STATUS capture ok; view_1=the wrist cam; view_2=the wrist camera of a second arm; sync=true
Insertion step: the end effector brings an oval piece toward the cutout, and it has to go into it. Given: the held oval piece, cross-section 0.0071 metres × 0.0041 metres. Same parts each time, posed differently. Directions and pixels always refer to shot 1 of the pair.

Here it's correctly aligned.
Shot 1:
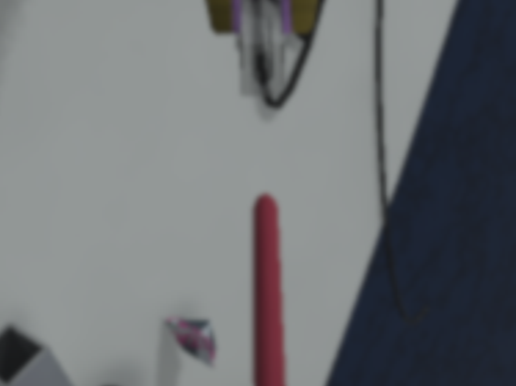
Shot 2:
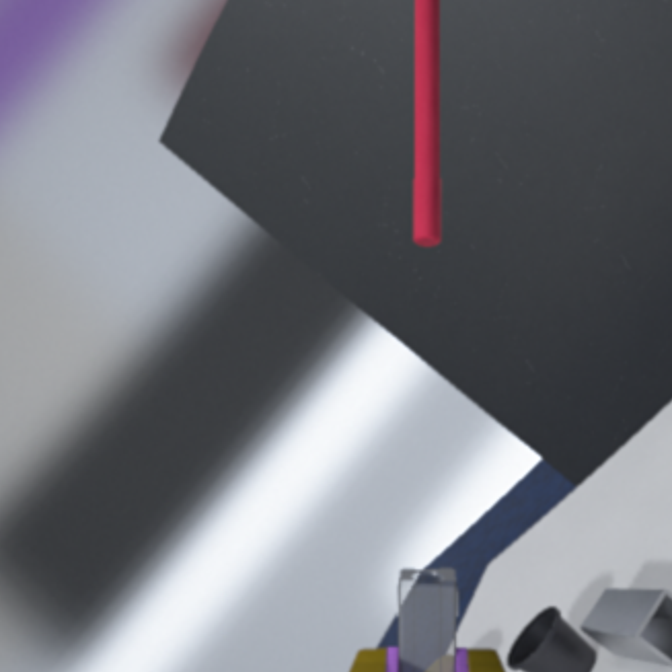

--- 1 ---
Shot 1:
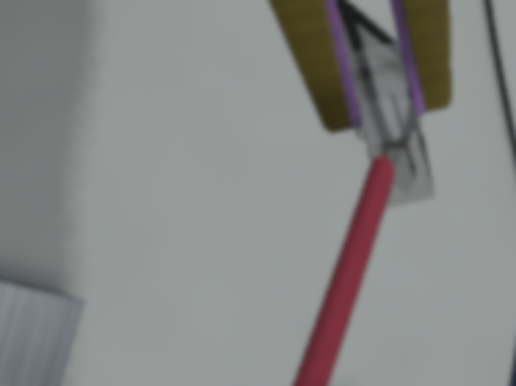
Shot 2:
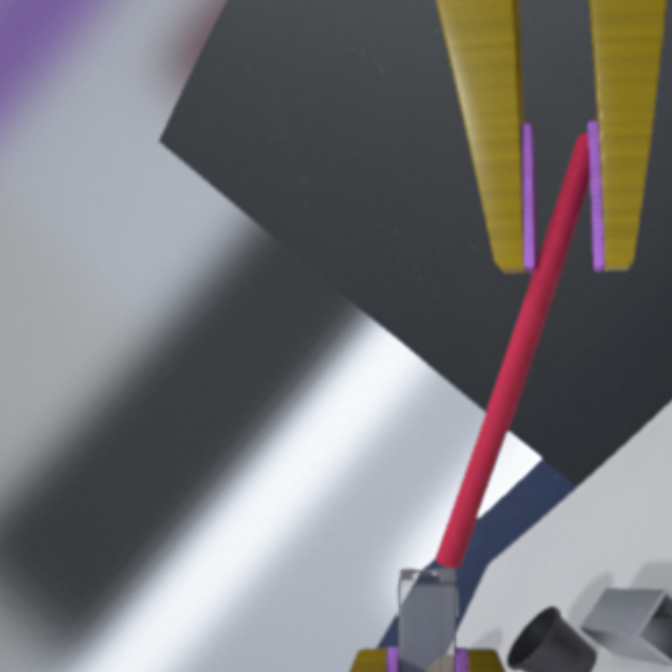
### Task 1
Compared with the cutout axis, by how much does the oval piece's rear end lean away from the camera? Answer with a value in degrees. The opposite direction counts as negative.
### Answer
6

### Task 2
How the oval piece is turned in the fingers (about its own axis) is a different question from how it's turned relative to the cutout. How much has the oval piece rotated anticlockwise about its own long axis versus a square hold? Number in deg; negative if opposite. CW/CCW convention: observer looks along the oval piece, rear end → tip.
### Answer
2

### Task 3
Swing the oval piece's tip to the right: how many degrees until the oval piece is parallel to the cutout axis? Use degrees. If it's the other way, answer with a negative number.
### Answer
-20

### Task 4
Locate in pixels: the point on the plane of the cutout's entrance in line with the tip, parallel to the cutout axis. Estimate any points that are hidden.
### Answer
(380, 162)

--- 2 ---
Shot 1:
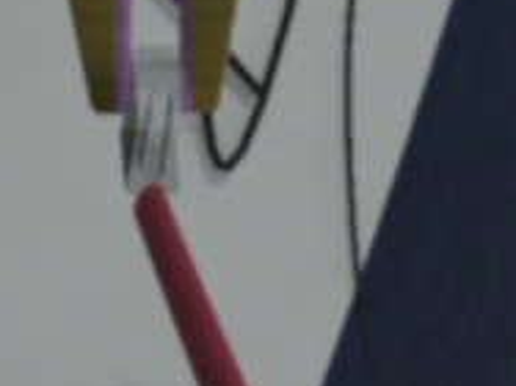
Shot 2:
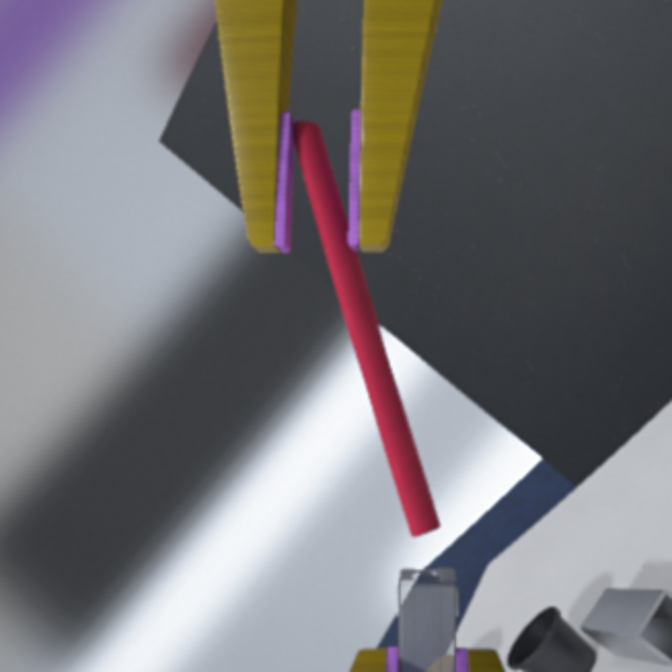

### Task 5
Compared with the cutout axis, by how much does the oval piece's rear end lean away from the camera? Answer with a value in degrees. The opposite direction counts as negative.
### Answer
2

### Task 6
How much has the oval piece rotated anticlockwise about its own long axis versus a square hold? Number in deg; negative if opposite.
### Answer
-30

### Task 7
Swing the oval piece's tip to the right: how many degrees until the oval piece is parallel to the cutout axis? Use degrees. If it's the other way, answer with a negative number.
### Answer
18

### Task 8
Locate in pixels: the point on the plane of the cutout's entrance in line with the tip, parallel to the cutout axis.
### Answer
(151, 178)

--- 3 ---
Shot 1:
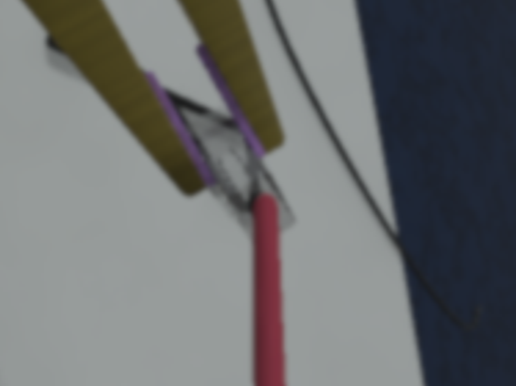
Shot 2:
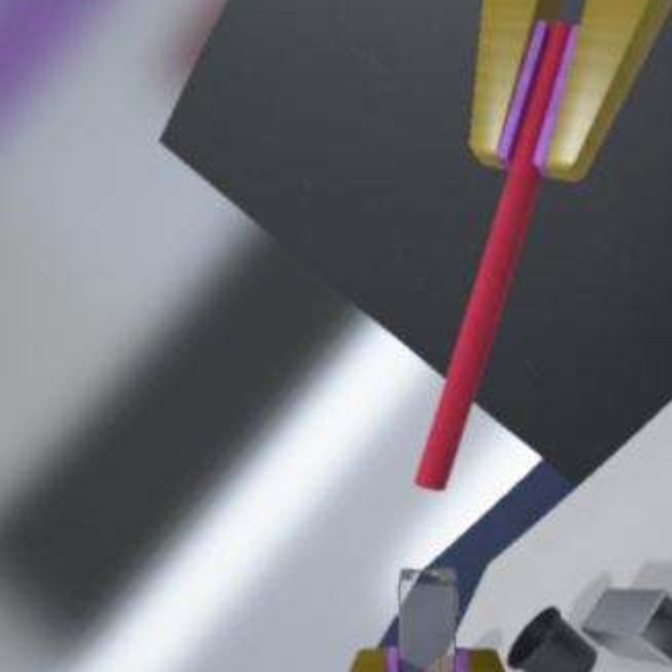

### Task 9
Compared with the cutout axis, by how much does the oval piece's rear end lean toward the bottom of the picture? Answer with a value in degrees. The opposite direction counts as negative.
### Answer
7

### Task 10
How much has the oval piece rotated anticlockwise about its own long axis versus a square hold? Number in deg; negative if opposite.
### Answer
-3

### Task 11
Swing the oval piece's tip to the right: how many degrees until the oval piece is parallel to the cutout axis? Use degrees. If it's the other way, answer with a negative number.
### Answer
-16

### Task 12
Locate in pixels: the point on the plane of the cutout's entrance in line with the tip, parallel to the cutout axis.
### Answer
(239, 173)

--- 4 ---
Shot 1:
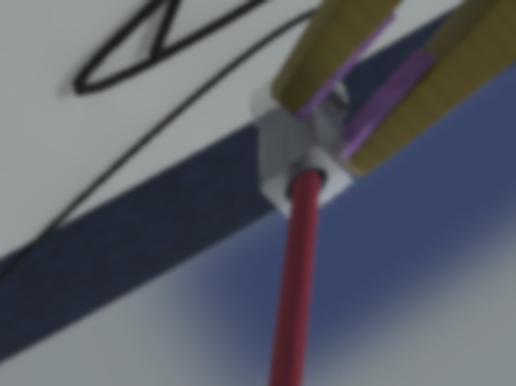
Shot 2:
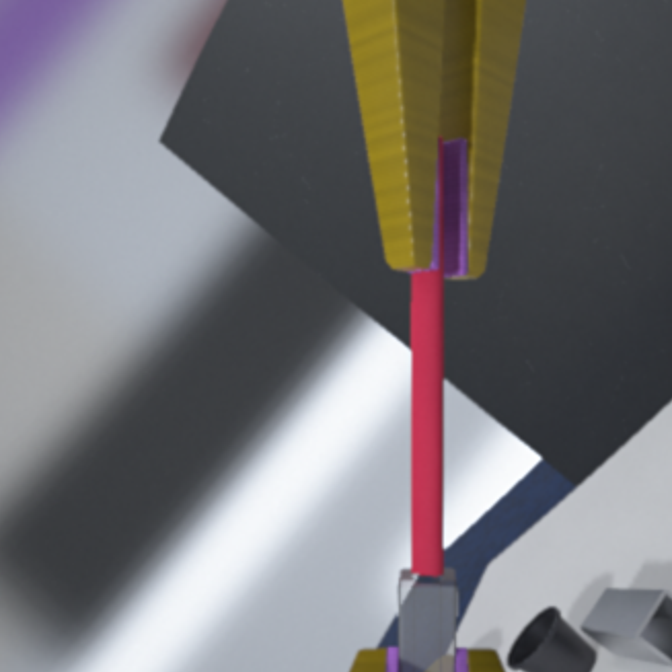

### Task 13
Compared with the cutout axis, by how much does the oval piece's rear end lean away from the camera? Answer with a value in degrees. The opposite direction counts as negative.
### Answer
5

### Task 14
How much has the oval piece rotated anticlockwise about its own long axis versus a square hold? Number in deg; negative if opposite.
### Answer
-14

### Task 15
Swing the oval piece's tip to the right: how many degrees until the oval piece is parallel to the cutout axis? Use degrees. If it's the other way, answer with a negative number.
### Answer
-7

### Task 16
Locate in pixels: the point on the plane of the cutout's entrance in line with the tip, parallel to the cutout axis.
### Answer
(306, 185)

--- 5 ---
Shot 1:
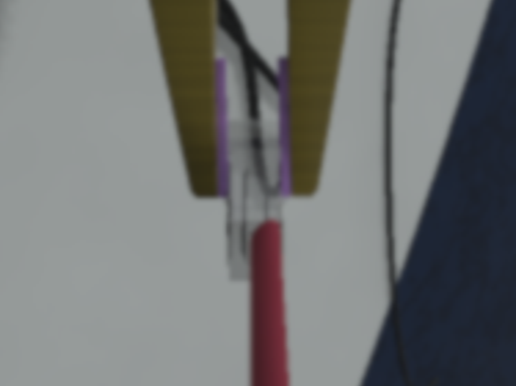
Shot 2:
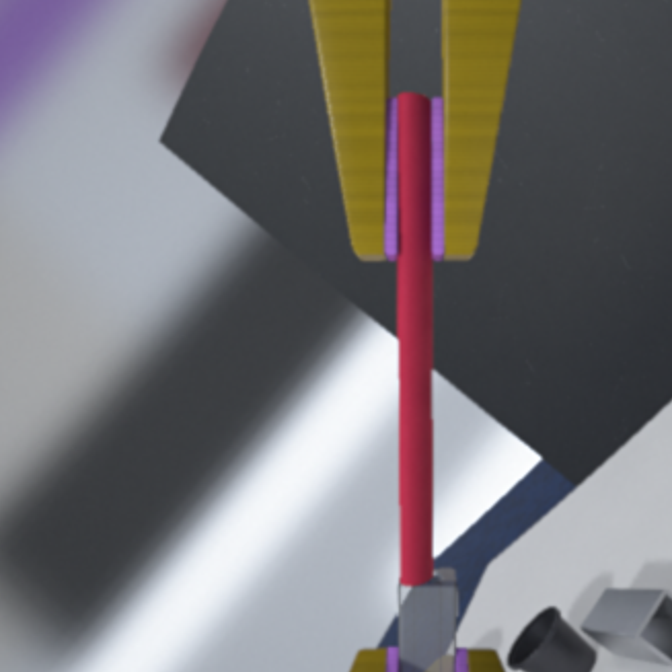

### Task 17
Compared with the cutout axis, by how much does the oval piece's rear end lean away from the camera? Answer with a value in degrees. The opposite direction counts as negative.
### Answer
-5

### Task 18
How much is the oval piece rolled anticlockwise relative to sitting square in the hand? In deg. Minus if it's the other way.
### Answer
-31

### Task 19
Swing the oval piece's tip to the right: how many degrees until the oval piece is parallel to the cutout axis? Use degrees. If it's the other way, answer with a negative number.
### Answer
0

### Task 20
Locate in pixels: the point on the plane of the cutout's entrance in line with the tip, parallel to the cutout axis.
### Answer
(264, 234)
